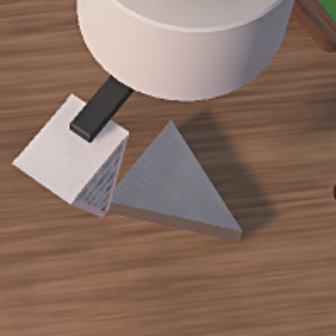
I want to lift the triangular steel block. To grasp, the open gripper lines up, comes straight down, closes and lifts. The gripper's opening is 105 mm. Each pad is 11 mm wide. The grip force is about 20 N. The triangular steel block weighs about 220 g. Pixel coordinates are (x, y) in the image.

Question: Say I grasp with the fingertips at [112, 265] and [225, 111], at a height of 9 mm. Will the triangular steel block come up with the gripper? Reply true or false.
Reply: true
